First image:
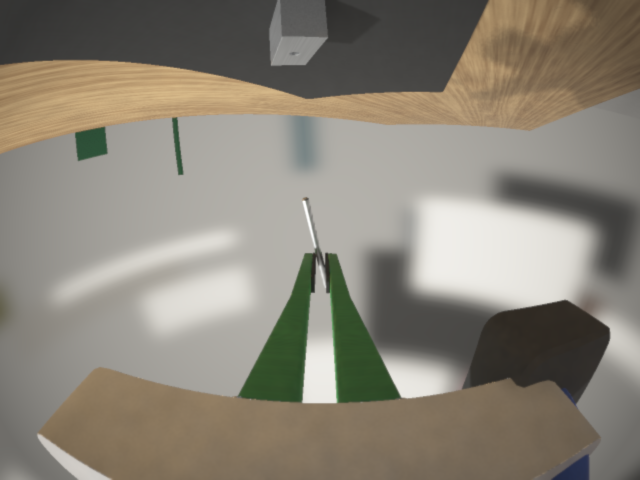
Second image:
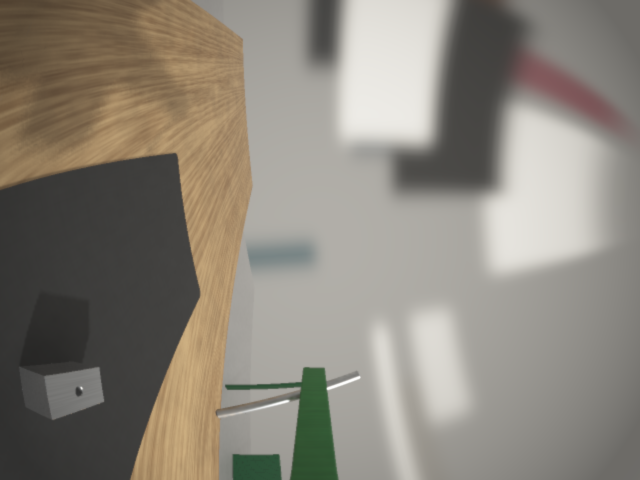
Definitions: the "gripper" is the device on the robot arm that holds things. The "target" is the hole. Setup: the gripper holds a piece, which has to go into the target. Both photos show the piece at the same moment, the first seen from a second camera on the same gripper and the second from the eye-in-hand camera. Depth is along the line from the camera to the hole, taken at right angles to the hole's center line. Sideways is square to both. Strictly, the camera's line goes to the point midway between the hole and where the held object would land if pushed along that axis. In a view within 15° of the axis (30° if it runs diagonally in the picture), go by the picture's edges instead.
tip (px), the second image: x=216, y=414
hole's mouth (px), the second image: x=79, y=391
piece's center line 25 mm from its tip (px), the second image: x=272, y=402
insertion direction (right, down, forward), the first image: [-0.06, -0.94, -0.35]
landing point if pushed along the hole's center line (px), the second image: x=78, y=392
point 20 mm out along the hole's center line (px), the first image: x=296, y=87
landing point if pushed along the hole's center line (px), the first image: x=294, y=53
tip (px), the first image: x=304, y=198
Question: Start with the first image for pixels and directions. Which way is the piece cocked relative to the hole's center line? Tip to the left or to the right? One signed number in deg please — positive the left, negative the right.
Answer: +9
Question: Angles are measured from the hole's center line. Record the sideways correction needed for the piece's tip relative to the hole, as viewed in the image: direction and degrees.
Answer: Right, 9°
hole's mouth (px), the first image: x=294, y=53
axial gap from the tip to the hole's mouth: 81.9 mm
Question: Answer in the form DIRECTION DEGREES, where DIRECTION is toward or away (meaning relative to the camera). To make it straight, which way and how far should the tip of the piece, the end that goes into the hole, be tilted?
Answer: away 10
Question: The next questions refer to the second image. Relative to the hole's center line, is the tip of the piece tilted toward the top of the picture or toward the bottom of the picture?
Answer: down
